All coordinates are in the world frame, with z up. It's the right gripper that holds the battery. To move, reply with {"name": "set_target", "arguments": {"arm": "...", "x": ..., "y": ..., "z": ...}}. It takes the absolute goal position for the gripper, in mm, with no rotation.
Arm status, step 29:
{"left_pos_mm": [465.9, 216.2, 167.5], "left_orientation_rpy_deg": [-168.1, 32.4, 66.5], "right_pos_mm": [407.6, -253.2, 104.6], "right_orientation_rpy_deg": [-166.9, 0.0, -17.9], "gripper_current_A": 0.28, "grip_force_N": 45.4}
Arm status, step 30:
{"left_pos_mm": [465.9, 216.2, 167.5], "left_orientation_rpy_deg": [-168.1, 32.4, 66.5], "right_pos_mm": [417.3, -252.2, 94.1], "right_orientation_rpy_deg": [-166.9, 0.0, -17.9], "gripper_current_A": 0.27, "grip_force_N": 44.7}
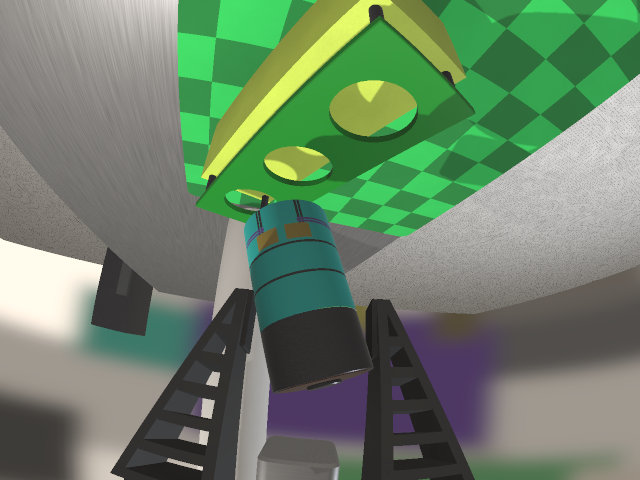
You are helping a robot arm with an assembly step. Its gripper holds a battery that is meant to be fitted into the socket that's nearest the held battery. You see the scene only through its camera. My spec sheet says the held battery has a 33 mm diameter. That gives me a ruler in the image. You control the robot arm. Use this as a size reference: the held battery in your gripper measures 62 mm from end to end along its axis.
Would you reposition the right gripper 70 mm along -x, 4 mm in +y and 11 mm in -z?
{"name": "set_target", "arguments": {"arm": "right", "x": 347.3, "y": -248.2, "z": 83.1}}
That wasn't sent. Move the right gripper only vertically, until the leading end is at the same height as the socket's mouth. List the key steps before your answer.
Now at [417.3, -252.2, 94.1]
Move by [0.0, 0.0, -35.1]
x: 417.3 + 0.0 = 417.3
y: -252.2 + 0.0 = -252.2
z: 94.1 - 35.1 = 59.0
So: {"name": "set_target", "arguments": {"arm": "right", "x": 417.3, "y": -252.2, "z": 59.0}}
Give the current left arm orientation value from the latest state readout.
[-168.1, 32.4, 66.5]
